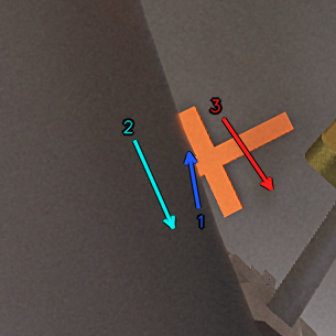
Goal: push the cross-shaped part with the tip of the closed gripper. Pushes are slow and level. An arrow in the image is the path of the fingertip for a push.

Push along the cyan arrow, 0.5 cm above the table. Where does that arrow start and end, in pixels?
From (134, 141) to (172, 226)

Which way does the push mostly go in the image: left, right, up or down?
down

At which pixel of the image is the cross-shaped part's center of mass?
(210, 160)

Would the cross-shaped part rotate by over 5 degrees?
Yes.
